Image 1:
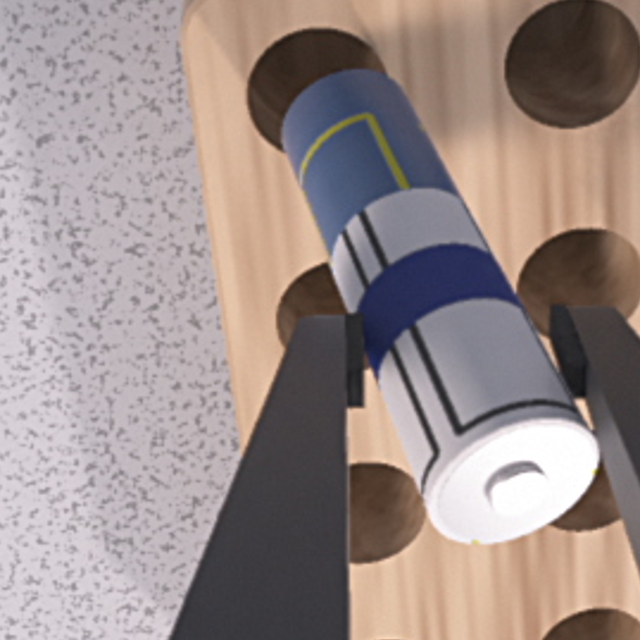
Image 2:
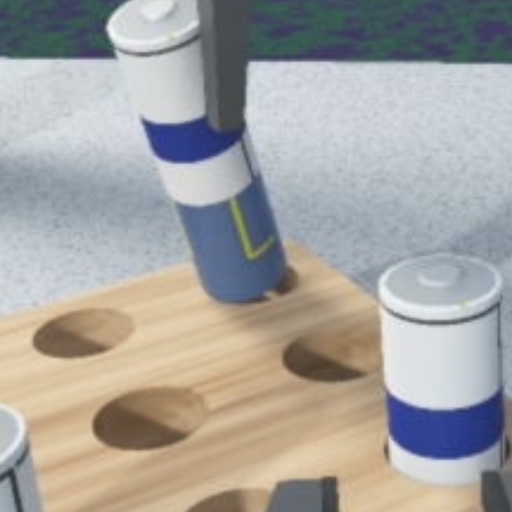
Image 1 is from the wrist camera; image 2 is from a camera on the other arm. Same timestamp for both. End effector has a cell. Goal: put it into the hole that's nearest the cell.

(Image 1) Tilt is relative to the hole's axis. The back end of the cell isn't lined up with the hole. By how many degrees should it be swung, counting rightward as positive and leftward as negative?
-9°
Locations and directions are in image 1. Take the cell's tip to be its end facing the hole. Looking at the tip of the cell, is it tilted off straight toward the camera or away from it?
Toward
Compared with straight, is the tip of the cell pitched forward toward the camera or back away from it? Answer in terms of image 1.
The tip is pitched forward toward the camera.
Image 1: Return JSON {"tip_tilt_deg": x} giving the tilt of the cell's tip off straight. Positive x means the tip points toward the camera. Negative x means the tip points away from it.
{"tip_tilt_deg": 15}
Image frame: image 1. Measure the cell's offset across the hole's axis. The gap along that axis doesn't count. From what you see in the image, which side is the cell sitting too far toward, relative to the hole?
The right
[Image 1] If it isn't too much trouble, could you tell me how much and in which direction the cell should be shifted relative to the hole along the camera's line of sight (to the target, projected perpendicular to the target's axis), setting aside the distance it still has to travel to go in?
3 mm toward the camera
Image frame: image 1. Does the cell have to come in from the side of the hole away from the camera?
Yes
